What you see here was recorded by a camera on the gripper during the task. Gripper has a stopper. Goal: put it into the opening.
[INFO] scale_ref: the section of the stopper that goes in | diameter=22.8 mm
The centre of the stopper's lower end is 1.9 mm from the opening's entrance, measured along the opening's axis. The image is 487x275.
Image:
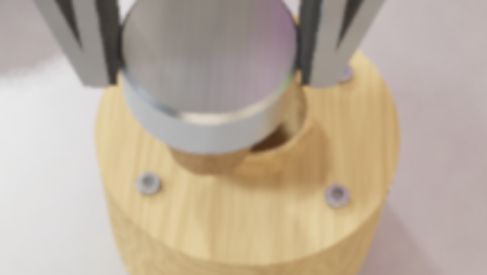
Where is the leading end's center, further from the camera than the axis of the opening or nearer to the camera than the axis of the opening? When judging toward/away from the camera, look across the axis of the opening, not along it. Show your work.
Leading end at (209, 139), opening at (252, 105)
Gap along the axis ≈ 1.9 mm
Pushed straight in, it lands at (209, 145)
Its miss has a component of 40.8 px nearer to the camera
Scale that way ≈ 4.03 px/mm
Offset = 40.8 / 4.03 = 10.1 mm
Answer: Nearer
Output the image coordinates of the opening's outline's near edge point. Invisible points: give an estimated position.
(251, 152)
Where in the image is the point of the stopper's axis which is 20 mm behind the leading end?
(209, 77)
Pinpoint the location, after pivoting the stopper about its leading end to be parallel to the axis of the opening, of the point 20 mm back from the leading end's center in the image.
(209, 73)
